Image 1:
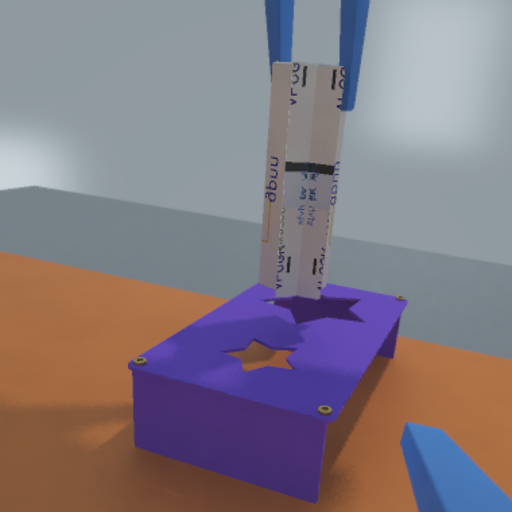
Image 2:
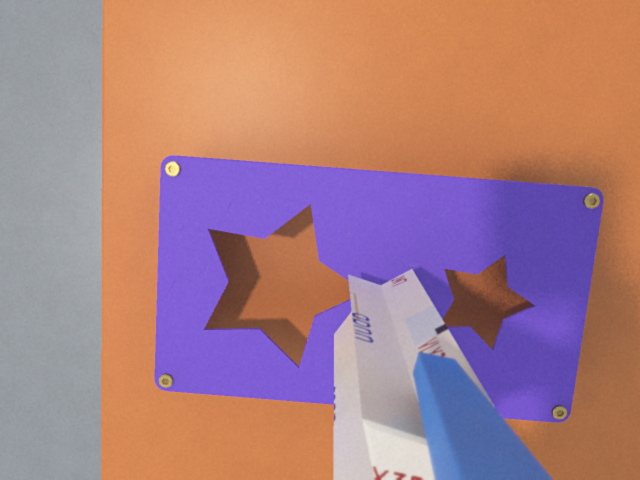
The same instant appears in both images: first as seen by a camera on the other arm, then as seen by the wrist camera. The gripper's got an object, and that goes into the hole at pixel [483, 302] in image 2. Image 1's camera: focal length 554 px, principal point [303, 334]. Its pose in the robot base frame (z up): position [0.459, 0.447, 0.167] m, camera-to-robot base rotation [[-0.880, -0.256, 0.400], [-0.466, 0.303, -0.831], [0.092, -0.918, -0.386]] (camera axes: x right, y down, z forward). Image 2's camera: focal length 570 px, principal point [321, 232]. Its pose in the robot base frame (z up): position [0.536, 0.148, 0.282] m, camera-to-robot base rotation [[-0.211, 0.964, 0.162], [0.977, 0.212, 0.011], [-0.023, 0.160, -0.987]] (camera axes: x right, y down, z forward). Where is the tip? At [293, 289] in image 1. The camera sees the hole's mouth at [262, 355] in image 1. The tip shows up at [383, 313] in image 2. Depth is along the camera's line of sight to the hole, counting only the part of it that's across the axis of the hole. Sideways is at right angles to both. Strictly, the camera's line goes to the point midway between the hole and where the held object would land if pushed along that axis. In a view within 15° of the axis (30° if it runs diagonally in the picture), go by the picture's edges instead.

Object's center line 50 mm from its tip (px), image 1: [301, 201]
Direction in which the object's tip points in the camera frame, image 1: [-0.09, 0.92, 0.39]
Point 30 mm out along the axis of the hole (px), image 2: [503, 324]
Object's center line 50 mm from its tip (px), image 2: [397, 363]
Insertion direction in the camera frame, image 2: [0.02, -0.16, 0.99]
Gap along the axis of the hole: 22.6 mm
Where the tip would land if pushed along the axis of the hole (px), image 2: [378, 297]
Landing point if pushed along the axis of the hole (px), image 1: [290, 326]

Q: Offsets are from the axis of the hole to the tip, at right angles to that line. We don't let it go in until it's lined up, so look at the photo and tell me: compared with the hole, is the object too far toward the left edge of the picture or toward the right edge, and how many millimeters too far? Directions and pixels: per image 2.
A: Toward the left edge, 36.8 mm

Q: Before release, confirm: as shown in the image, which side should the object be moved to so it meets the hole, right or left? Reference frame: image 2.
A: Right

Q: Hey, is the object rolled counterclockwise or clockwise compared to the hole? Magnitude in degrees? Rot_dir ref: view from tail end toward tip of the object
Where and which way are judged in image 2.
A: Clockwise, 8°

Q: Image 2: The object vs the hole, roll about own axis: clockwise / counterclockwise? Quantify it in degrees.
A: Clockwise, 8°

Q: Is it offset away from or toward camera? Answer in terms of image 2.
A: Toward

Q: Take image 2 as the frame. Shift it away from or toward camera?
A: Away
